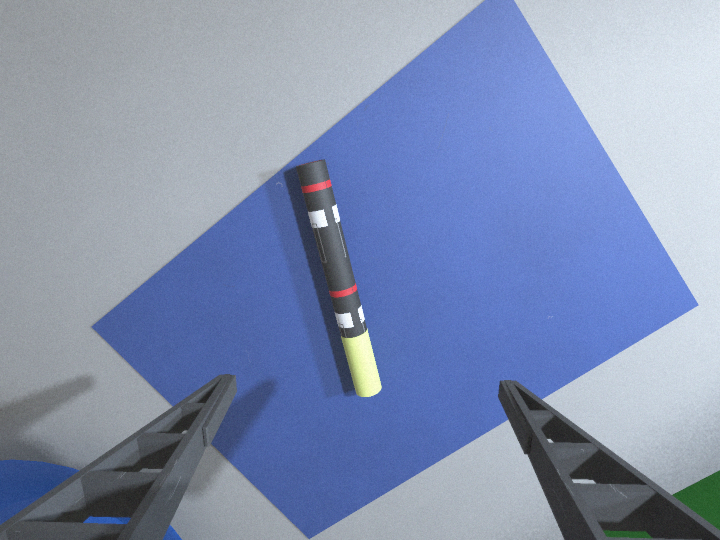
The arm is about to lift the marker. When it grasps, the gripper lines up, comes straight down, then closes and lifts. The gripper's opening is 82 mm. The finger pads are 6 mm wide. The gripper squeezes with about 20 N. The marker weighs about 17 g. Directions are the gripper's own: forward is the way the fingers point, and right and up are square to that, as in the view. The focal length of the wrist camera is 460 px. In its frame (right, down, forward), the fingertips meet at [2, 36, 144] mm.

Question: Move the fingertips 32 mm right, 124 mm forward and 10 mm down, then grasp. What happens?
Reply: A finger hits the marker on the way in.

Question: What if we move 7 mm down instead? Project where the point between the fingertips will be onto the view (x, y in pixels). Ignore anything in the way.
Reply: [366, 405]

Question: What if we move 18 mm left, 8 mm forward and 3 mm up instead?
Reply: [313, 362]

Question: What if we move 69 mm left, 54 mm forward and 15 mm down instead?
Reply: [210, 345]

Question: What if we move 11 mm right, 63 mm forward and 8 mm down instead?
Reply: [391, 324]
